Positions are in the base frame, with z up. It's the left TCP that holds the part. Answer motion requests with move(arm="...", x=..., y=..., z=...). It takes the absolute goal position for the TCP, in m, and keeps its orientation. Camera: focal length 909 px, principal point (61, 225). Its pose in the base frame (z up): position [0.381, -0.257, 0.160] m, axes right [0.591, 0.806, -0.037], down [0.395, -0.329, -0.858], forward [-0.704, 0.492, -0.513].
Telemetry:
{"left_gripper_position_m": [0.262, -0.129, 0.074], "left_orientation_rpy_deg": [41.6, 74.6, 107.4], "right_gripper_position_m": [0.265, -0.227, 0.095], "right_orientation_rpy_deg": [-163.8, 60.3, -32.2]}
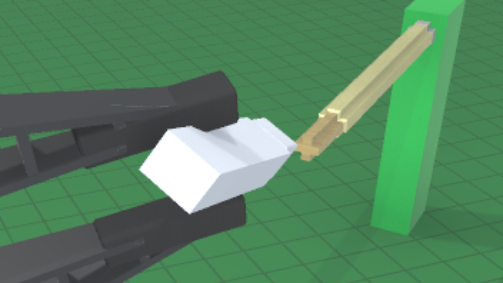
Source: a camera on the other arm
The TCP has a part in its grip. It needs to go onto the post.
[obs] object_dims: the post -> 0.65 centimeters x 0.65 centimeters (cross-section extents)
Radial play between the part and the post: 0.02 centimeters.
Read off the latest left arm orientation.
[41.6, 74.6, 107.4]
